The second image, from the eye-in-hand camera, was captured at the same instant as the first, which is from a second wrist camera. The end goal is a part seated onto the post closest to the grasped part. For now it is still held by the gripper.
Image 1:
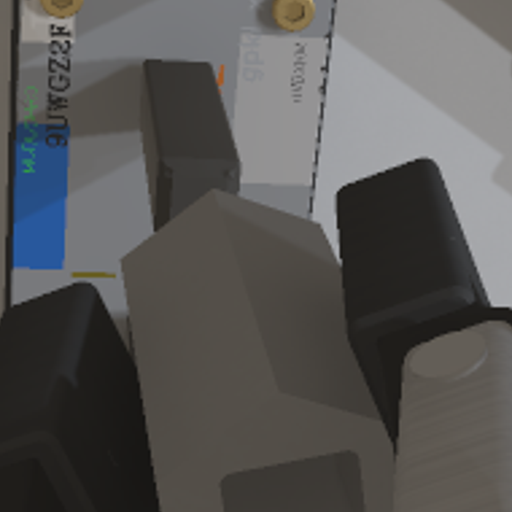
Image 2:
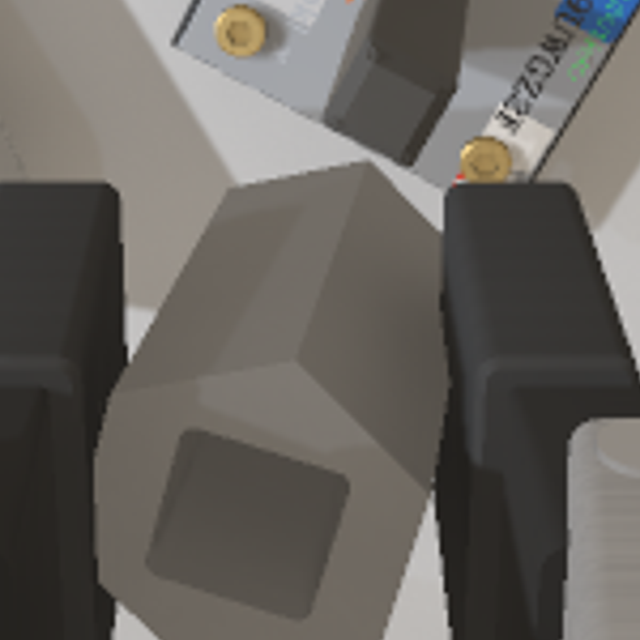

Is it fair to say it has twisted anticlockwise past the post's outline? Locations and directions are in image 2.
Yes
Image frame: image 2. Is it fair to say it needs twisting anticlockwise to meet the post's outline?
No
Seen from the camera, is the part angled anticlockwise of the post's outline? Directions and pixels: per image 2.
Yes
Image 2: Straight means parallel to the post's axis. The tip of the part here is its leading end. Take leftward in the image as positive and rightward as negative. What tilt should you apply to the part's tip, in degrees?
2°
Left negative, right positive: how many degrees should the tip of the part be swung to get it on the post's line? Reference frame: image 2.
-2°
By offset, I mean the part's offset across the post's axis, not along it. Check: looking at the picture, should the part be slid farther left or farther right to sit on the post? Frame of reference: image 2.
Farther right
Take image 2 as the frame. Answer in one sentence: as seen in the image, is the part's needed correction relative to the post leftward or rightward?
Its needed correction is rightward.
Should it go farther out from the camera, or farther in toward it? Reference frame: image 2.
Farther in toward the camera, 4 mm.
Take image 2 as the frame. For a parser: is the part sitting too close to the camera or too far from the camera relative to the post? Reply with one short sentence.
It is too far from the camera.
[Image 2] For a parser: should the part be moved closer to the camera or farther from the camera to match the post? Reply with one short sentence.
It should be moved closer to the camera.
